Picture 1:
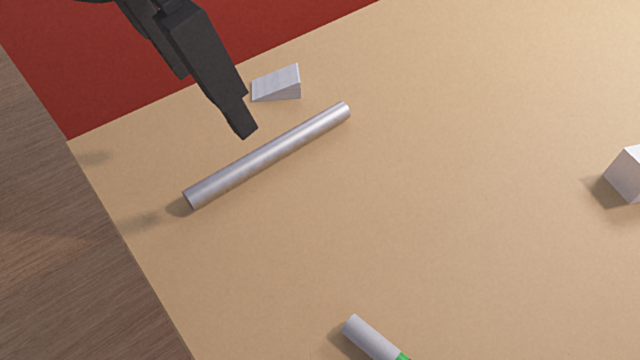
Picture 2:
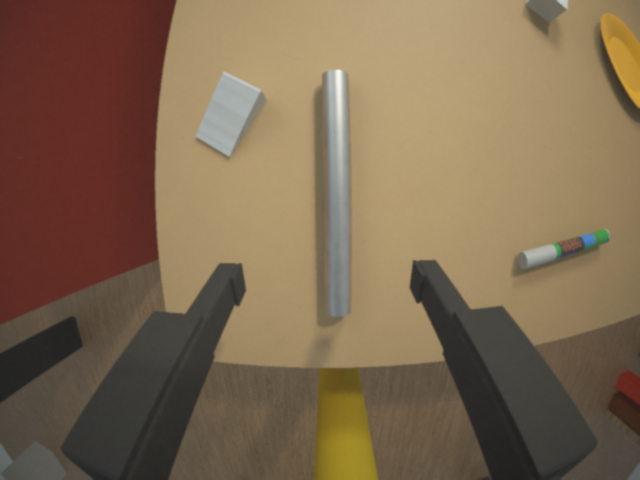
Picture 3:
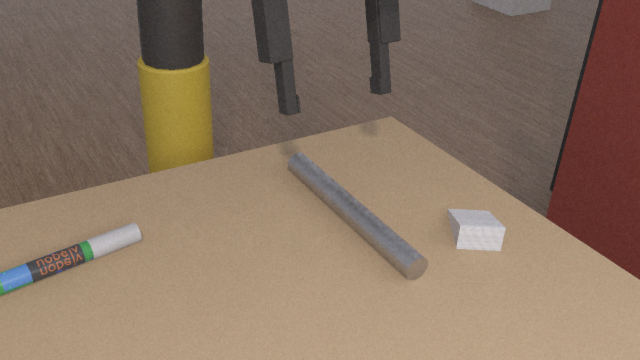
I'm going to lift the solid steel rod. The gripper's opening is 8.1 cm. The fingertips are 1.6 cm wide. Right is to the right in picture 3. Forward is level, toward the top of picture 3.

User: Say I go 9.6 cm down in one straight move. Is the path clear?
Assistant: No
